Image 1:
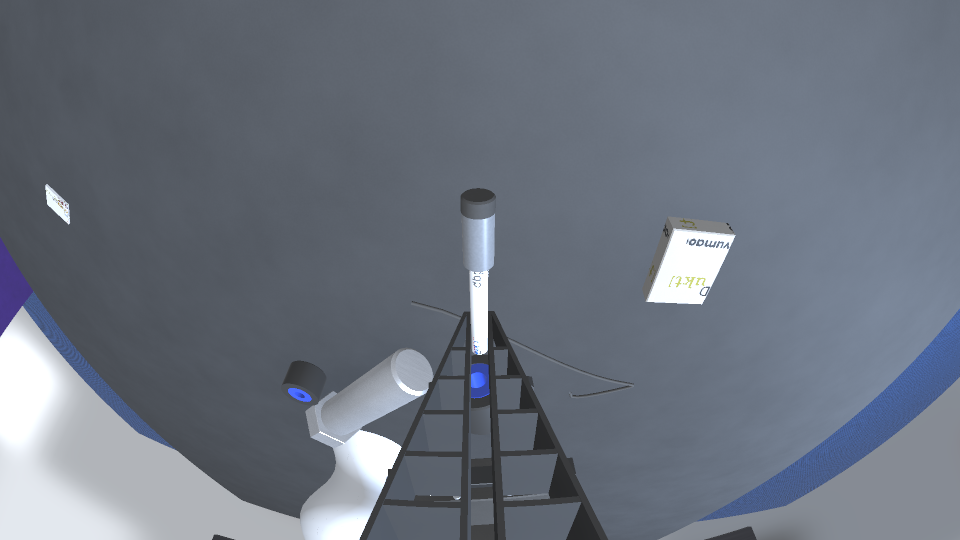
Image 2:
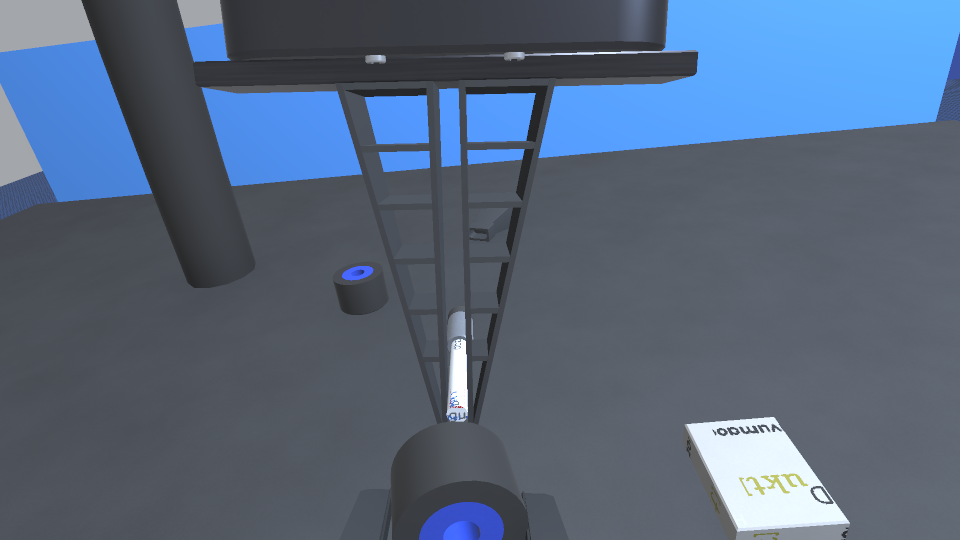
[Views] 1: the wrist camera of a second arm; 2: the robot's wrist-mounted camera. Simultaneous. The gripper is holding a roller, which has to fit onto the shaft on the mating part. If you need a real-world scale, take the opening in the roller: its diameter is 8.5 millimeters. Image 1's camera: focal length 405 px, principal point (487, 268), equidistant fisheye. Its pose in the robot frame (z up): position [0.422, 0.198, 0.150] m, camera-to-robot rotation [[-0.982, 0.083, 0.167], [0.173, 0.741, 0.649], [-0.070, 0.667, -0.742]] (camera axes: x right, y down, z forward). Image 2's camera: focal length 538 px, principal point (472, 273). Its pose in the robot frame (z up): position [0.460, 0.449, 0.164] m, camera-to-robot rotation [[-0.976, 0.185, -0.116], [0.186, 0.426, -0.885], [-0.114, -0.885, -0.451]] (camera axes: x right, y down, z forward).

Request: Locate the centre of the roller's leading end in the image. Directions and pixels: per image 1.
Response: (476, 380)
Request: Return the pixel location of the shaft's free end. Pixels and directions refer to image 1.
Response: (479, 348)
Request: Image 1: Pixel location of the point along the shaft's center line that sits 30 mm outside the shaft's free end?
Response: (480, 392)
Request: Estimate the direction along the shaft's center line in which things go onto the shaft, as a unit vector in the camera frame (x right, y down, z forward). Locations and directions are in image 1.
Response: [0.01, -0.80, -0.60]
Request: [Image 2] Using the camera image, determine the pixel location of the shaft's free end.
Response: (457, 414)
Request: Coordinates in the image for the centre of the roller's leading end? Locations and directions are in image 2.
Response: (450, 468)
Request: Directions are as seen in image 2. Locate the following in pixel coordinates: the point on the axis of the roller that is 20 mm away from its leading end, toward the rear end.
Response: (460, 529)
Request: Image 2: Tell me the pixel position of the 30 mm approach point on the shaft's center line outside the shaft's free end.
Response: (454, 488)
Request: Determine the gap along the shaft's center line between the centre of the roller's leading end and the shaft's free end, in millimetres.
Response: 21.9 mm
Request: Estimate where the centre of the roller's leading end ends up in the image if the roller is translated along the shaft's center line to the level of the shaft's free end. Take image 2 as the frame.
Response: (452, 417)
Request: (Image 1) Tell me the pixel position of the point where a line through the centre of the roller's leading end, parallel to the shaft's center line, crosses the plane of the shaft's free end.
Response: (476, 346)
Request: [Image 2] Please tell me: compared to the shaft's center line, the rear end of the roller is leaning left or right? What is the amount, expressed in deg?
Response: Right, 9 deg
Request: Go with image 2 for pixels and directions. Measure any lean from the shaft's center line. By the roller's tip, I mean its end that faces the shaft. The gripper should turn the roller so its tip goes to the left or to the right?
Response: So the tip goes to the right.
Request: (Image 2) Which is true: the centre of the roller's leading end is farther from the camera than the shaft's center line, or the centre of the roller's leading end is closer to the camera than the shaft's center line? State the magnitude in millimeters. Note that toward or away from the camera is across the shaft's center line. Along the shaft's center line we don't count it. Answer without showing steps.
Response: Farther, 1.2 mm
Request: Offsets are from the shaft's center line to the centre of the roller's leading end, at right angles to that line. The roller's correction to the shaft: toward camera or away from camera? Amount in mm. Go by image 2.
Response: Toward camera, 1.2 mm.
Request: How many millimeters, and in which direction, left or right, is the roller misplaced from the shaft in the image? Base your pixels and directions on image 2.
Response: 1.3 mm, left
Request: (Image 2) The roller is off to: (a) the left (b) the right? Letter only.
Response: a
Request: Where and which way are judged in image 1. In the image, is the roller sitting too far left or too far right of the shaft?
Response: Left
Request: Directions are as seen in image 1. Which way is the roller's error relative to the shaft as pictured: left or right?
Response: Left
